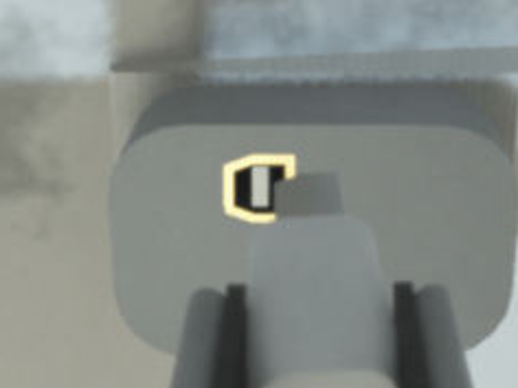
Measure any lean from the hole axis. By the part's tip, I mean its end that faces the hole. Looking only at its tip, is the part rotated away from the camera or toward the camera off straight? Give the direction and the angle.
Away from the camera, 1.5°
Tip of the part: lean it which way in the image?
Right
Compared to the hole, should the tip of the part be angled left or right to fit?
Right.
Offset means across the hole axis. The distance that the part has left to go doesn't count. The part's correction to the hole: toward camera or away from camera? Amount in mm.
Away from camera, 10 mm.
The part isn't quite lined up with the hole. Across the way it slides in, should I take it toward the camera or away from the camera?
away
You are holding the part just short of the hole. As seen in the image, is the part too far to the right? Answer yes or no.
Yes
